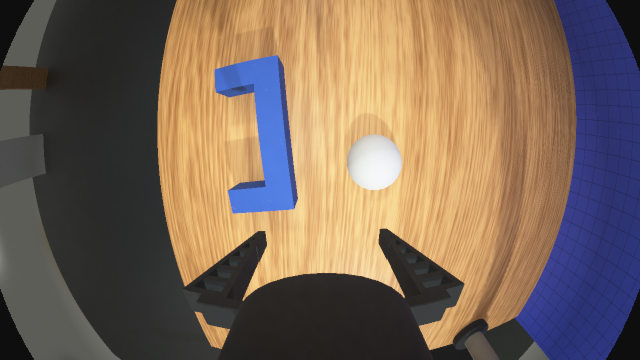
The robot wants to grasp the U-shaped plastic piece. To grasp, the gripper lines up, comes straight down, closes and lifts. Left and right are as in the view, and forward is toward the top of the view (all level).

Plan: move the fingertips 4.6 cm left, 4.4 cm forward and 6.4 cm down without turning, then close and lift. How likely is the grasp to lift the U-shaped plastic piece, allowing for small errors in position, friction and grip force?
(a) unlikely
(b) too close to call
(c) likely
b

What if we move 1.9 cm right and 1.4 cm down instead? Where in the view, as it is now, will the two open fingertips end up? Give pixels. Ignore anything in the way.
(296, 230) and (397, 226)

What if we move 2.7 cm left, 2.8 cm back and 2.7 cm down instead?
(246, 250) and (335, 251)

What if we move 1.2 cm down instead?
(269, 230) and (374, 228)

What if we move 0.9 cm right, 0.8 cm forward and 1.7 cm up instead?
(272, 241) and (401, 237)

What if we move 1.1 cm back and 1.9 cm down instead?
(273, 239) and (371, 237)

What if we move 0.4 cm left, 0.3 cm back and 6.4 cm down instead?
(278, 209) and (357, 207)

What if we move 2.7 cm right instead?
(306, 239) and (415, 233)
